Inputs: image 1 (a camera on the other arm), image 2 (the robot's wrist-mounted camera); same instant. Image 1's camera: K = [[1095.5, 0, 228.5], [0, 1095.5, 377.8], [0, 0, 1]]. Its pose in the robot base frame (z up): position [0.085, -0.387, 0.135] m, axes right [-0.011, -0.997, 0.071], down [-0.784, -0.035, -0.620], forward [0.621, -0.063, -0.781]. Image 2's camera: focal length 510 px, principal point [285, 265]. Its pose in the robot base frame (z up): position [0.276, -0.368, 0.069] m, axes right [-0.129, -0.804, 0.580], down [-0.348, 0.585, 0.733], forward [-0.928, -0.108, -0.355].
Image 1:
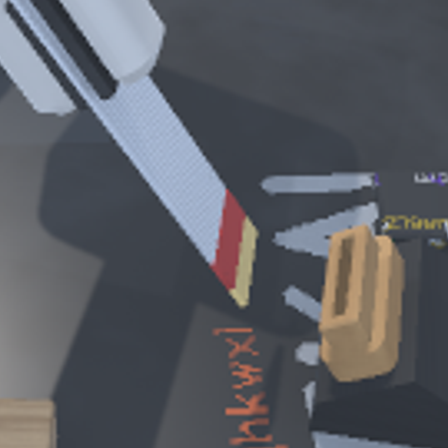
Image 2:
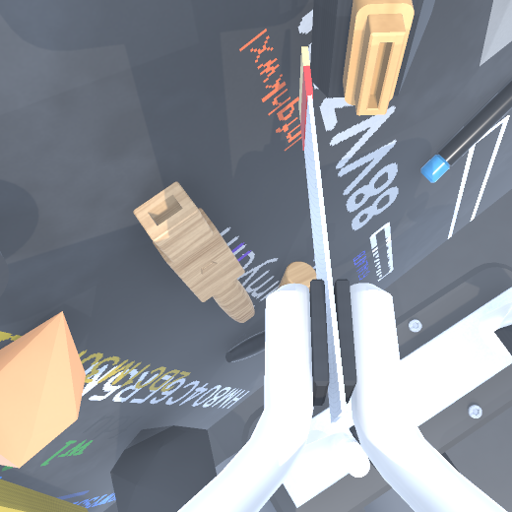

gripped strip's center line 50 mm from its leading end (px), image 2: [331, 356]
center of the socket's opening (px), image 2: [379, 79]
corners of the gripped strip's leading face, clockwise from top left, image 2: [301, 46], [307, 46], [304, 106], [298, 107]
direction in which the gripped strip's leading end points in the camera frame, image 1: [0.46, 0.56, 0.69]
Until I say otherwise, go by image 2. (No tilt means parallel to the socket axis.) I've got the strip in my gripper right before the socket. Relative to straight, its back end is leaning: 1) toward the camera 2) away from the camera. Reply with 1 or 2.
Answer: 2
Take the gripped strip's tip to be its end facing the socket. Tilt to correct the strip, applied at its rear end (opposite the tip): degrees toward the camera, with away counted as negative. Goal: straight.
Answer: 4.3°
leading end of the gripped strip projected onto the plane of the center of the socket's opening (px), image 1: [258, 281]
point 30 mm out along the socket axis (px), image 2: [400, 215]
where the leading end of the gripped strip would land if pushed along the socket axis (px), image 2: [302, 66]
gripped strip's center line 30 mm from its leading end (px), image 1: [148, 128]
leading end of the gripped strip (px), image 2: [303, 79]
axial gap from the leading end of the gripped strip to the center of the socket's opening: 3.1 mm
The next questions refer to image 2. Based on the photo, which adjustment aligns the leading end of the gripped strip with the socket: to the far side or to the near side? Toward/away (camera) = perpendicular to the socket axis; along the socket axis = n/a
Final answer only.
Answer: far side
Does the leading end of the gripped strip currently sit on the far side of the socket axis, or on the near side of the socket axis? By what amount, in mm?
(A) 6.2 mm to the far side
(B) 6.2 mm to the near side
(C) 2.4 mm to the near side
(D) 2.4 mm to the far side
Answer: B
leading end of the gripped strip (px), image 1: [249, 268]
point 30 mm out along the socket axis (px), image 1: [246, 120]
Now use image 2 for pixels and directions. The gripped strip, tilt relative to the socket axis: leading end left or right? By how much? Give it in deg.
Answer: left, 1.1 degrees
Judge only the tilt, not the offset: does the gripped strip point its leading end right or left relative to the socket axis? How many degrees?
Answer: left, 1.1 degrees
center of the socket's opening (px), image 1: [342, 274]
